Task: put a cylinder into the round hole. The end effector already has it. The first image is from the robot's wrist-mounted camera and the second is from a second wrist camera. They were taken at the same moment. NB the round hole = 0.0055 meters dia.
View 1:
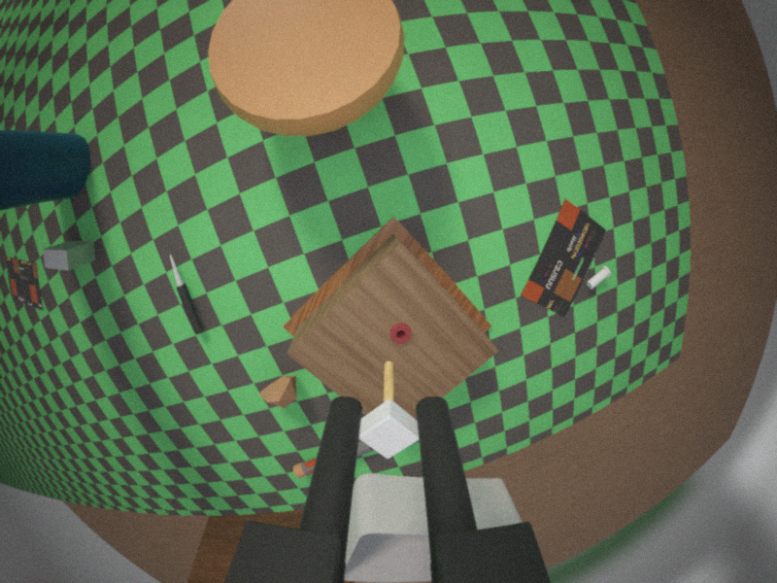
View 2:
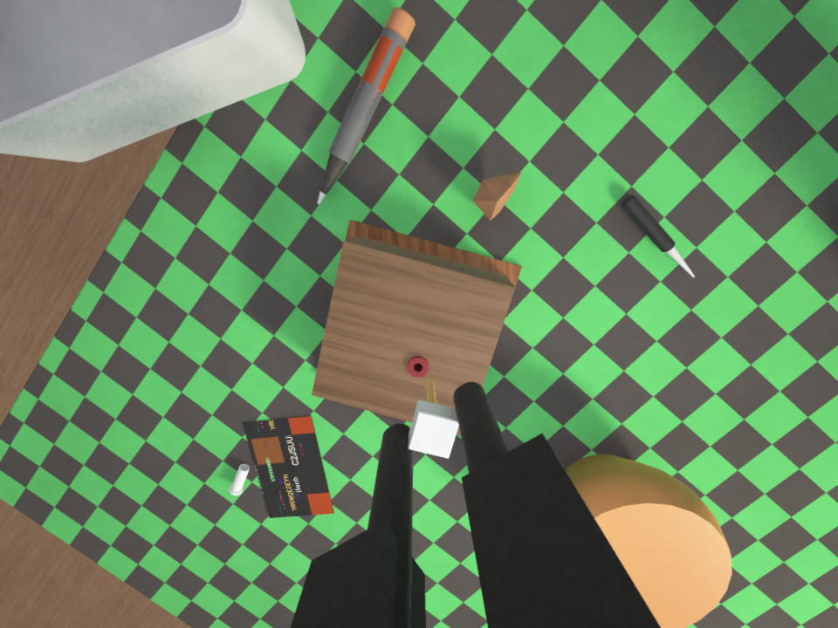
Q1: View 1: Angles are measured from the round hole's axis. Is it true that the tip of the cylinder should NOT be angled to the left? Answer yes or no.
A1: no
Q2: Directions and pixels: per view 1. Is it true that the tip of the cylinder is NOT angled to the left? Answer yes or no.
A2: yes
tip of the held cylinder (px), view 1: (388, 365)
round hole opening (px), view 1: (400, 334)
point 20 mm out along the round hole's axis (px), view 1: (405, 350)
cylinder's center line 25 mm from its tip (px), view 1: (388, 395)
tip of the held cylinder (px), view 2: (429, 382)
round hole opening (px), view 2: (418, 367)
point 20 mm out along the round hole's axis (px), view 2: (415, 382)
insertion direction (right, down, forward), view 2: [0.08, -0.25, 0.96]
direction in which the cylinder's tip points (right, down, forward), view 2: [0.00, -0.21, 0.98]
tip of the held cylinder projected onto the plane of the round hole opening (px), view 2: (432, 358)
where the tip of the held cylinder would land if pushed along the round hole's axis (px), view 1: (383, 336)
